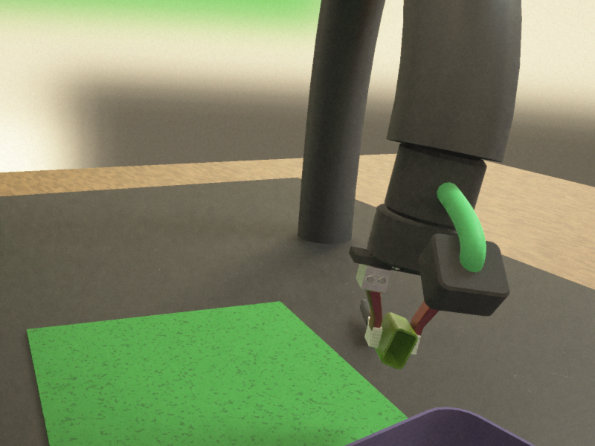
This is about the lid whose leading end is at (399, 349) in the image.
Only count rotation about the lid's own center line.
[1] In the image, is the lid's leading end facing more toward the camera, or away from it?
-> Toward

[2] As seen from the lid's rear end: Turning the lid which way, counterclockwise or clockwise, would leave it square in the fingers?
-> Clockwise
